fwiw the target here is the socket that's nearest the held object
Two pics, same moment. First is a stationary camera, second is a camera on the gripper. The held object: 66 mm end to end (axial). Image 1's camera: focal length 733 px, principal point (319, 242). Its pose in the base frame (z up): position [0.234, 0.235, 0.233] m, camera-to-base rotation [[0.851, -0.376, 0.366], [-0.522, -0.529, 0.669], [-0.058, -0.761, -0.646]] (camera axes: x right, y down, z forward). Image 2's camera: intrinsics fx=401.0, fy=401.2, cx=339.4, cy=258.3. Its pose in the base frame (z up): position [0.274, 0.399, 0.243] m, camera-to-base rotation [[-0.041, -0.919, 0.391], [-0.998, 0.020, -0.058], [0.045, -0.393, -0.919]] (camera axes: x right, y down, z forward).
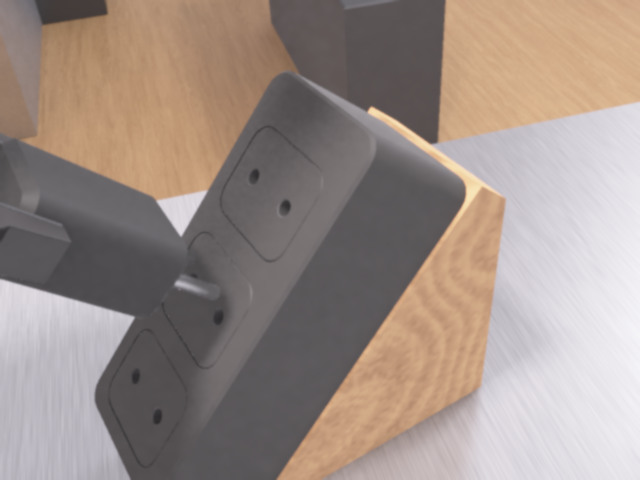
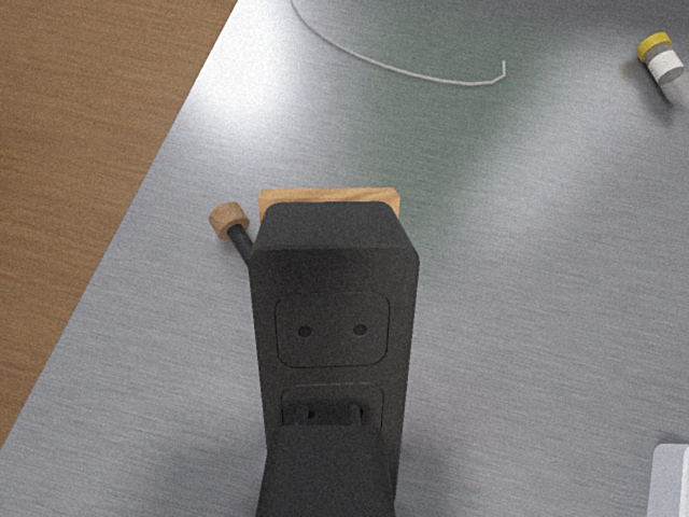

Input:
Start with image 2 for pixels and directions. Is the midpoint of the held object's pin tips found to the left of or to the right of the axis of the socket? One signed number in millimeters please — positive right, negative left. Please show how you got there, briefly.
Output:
Tip at (328, 408), socket at (332, 414)
Gap along the axis ≈ 3.0 mm
Pushed straight in, it lands at (327, 402)
Its miss has a component of 4.3 px left
Scale that way ≈ 2.62 px/mm
Offset = 4.3 / 2.62 = 1.6 mm
Answer: -1.6

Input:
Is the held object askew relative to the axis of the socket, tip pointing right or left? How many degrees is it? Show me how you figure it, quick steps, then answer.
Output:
Tip at (328, 408)
30 mm back along its center line: (326, 479)
If it were straight, that would be at (331, 483)
The difference has a component of 4.4 px left
At about 3.31 px/mm, that's 4.4 / 3.31 = 1.3 mm
Its tail end leans asin(1.3 / 30) = 2° that way, so its tip points right
Answer: 2 degrees right

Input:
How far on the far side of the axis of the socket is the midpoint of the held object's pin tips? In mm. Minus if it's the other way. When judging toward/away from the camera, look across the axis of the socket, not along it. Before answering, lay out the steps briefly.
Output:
Image 2: tip at (328, 408), socket at (332, 414)
Image 1: tip at (204, 275), socket at (204, 298)
Let g be the gap along the axis, d the offset away from image 2's camera, and s the offset to the right in image 2
s ≈ -1.6 mm
In image 2 it looks -2.3 mm out along the axis: 0.73 g + 0.68 d = -2.3
In image 1 it looks -6.6 mm across the axis (down is positive): 0.89 d + 0.45 s = -6.6
Solving: g = 3.0 mm, d = -6.6 mm
Answer: -6.6

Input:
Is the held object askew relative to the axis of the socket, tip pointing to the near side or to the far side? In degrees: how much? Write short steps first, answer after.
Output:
Tip at (328, 408)
30 mm back along its center line: (326, 479)
If it were straight, that would be at (331, 483)
The difference has a component of 4.9 px to the near side
At about 2.19 px/mm, that's 4.9 / 2.19 = 2.2 mm
Its tail end leans asin(2.2 / 30) = 4° that way, so its tip points to the far side
Answer: 4 degrees to the far side
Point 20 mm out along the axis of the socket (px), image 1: (149, 286)
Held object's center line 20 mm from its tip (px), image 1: (150, 256)
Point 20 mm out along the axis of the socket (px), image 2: (335, 460)
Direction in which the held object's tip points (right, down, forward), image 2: [-0.01, -0.36, 0.93]
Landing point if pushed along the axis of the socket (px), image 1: (211, 277)
